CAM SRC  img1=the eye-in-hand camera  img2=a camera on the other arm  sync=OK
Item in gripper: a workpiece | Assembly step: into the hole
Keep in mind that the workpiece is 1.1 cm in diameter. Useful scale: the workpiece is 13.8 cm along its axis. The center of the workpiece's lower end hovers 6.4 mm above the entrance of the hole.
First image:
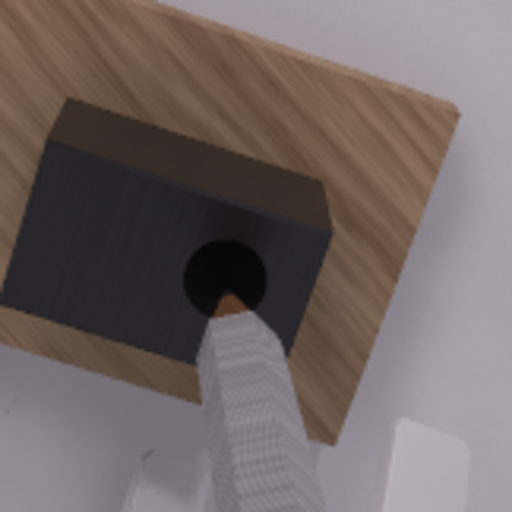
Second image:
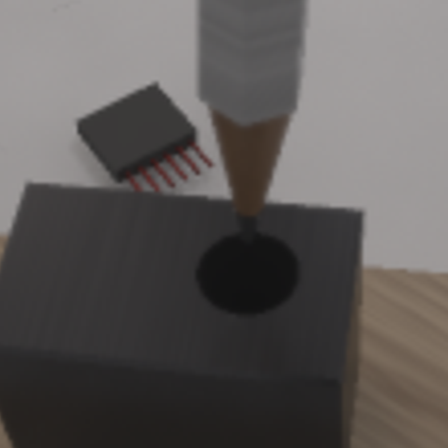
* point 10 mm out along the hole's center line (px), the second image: (243, 217)
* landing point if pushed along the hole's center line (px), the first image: (227, 281)
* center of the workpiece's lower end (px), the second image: (248, 238)
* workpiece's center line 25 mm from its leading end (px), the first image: (239, 351)
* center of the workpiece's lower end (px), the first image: (227, 294)
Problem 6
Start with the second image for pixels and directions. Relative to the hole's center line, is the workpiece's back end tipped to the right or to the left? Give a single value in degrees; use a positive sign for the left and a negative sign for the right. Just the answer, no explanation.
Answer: -4
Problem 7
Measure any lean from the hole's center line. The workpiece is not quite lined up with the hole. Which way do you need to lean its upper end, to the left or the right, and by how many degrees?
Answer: To the left, 4°
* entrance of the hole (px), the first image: (225, 280)
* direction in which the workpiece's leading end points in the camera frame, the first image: [-0.09, -0.36, 0.93]
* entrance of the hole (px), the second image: (247, 272)
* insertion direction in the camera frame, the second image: [-0.02, 0.62, 0.78]
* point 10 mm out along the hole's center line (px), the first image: (225, 300)
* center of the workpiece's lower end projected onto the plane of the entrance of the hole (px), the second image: (251, 273)
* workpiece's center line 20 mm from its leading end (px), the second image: (250, 114)
